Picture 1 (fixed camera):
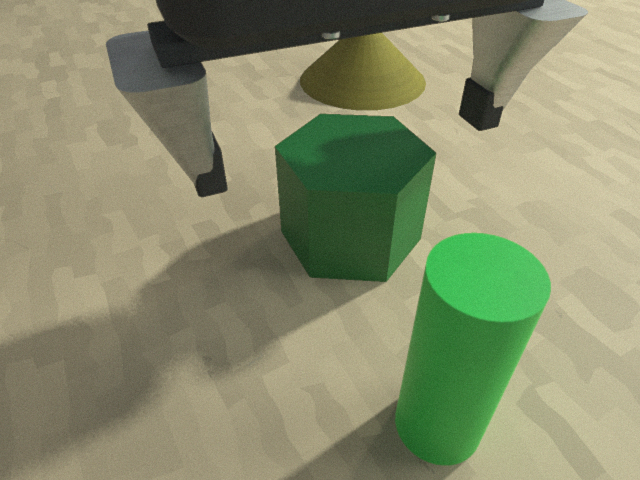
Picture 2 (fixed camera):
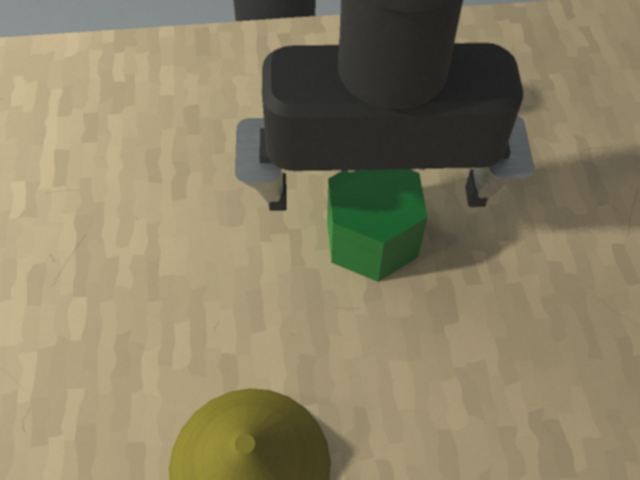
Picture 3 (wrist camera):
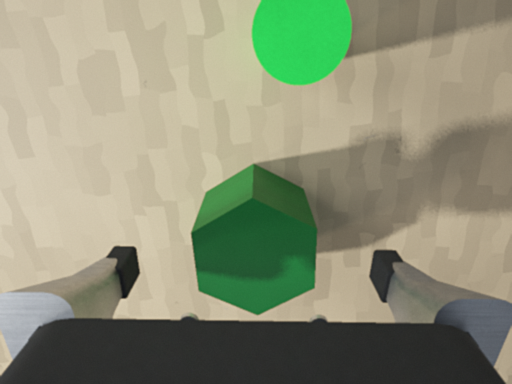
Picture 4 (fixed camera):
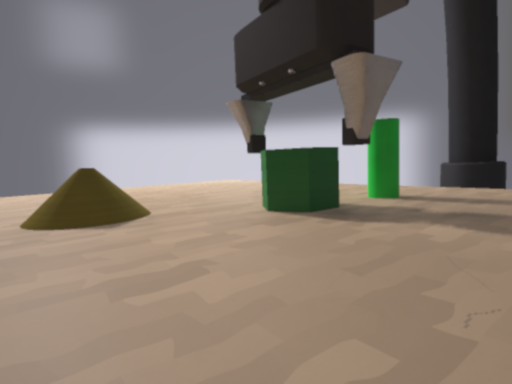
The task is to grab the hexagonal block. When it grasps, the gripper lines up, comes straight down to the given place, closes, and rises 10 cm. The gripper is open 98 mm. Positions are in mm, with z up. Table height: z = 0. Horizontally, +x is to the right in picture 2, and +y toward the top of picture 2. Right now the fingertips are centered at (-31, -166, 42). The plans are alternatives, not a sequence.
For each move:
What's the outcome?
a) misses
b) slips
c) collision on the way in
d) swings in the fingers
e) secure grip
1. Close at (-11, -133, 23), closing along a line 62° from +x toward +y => c
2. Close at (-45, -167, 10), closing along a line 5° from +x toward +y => e
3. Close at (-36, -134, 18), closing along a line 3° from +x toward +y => b
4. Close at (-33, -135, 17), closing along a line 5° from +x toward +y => b
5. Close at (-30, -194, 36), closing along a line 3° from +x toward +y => b
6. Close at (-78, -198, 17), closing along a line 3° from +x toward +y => c
